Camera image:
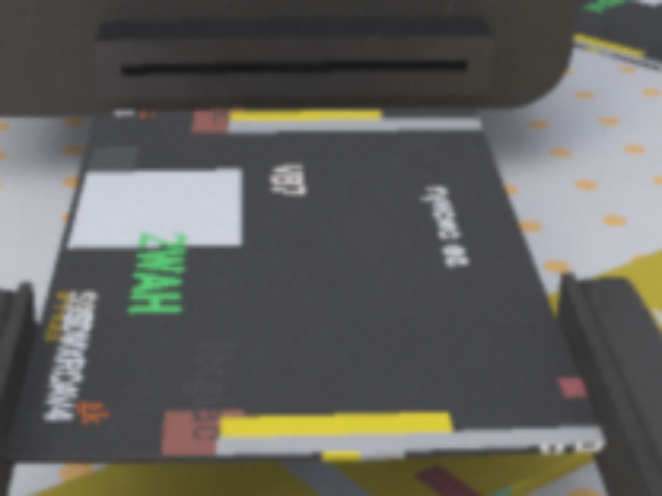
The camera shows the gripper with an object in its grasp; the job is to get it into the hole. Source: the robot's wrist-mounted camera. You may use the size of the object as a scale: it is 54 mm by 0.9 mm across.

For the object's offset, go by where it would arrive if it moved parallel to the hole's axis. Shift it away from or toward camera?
Away
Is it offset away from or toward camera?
Toward
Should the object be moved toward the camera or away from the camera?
away from the camera
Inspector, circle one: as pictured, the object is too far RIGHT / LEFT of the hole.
Left
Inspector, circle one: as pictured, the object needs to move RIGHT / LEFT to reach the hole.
Right
